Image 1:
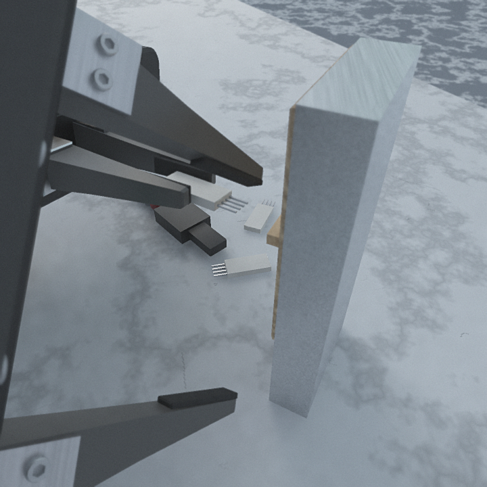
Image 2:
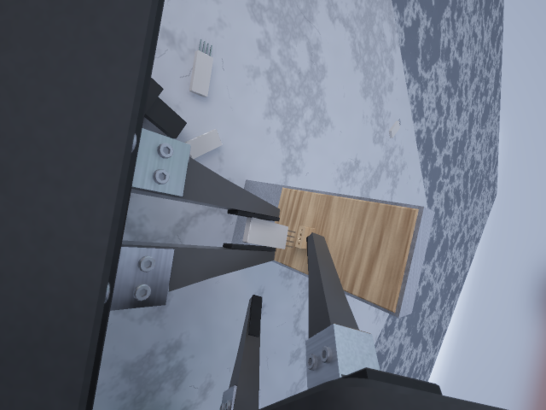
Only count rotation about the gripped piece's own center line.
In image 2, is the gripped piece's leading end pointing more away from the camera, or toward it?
Away
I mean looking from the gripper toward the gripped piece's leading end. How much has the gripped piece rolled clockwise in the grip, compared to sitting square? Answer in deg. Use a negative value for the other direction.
0
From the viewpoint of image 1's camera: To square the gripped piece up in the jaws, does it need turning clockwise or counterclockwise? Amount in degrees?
0 degrees
